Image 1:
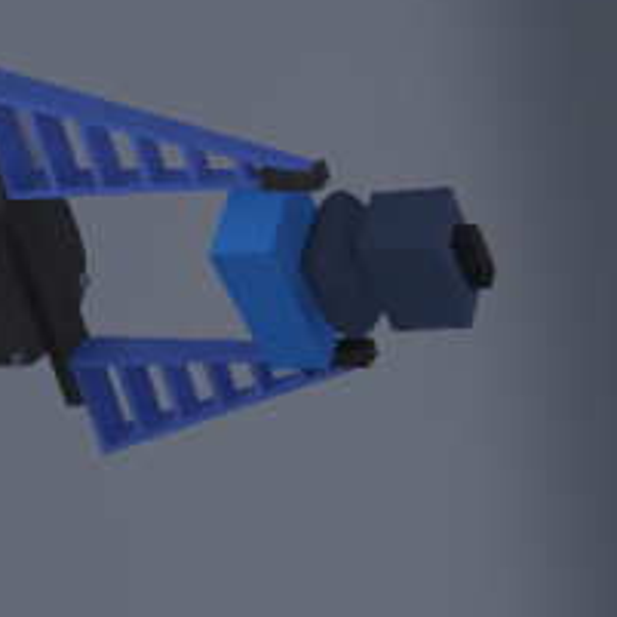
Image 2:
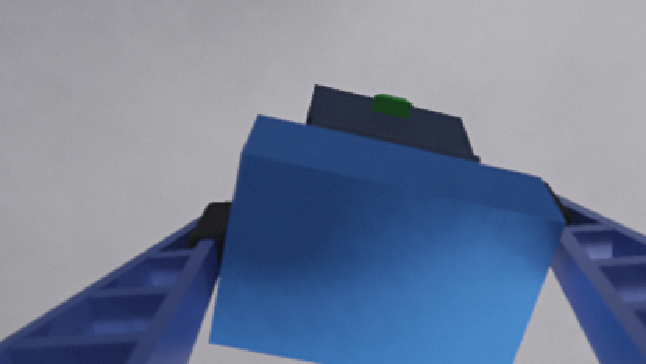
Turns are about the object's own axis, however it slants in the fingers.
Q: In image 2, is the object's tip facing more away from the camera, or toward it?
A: away
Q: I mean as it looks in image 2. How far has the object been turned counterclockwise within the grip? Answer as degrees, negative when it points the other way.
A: -17
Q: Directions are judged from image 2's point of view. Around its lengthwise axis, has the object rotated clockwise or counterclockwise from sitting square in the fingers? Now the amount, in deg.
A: clockwise, 17°
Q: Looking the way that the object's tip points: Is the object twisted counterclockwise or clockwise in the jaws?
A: clockwise
